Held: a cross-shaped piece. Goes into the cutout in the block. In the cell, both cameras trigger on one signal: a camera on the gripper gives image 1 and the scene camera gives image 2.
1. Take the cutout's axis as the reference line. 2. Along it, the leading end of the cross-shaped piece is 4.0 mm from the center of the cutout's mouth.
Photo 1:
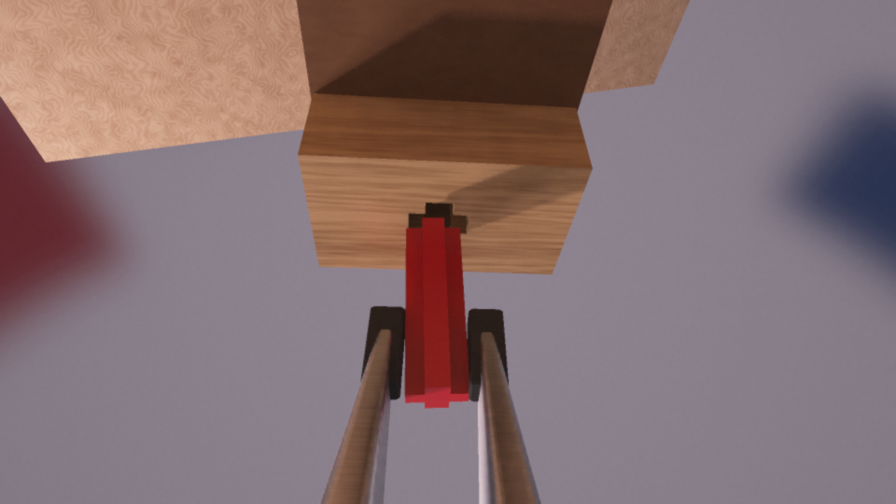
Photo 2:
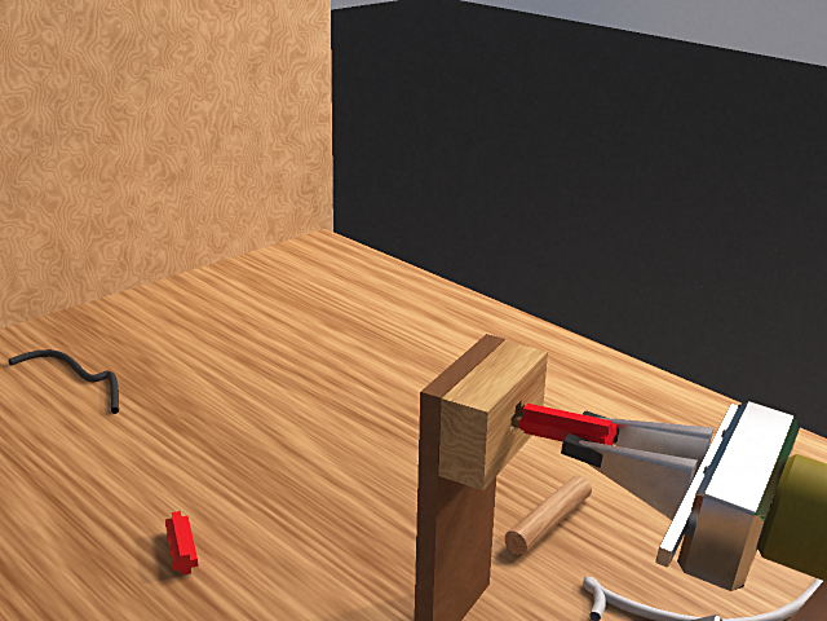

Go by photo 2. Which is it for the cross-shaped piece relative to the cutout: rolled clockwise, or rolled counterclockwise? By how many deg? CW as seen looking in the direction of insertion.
Counterclockwise, 2°
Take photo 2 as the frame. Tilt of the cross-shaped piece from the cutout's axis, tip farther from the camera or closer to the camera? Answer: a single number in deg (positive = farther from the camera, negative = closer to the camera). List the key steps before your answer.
If it were straight, the cross-shaped piece would be seen about 71° from end-on
It's seen about 67° from end-on
Its tail end leans 71 - 67 = 4° closer to the camera, so its tip points farther from the camera
So: +4
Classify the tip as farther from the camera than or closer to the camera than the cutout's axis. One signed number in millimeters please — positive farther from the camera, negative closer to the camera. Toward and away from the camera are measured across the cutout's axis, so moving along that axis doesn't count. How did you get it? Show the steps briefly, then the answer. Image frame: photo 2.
Photo 2: tip at x=525, y=418, cutout at x=517, y=417
Photo 1: tip at x=432, y=233, cutout at x=438, y=223
Let g be the gap along the axis, d the offset away from photo 2's camera, and s the offset downward in photo 2
s ≈ -0.6 mm
In photo 2 it looks 4.2 mm out along the axis: 0.95 g + 0.32 d = 4.2
In photo 1 it looks -1.5 mm across the axis (right is positive): -0.81 d + 0.59 s = -1.5
Solving: g = 3.9 mm, d = 1.4 mm
So: +1.4
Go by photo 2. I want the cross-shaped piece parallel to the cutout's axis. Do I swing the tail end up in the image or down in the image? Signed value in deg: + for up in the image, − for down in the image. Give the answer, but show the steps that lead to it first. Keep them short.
Tip at x=525, y=418
30 mm back along its center line: x=580, y=430
If it were straight, that would be at x=580, y=434
The difference has a component of 3.9 px up in the image
At about 1.99 px/mm, that's 3.9 / 1.99 = 2.0 mm
Its tail end leans asin(2.0 / 30) = 4° that way, so its tip points down in the image
So: -4
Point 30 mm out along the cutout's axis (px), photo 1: x=438, y=314
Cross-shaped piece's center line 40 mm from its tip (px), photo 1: x=436, y=372
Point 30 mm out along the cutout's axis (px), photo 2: x=572, y=433
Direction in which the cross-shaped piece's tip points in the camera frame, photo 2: [-0.85, -0.15, 0.51]
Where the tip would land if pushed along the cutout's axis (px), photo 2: x=518, y=416
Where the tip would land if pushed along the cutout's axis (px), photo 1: x=433, y=223
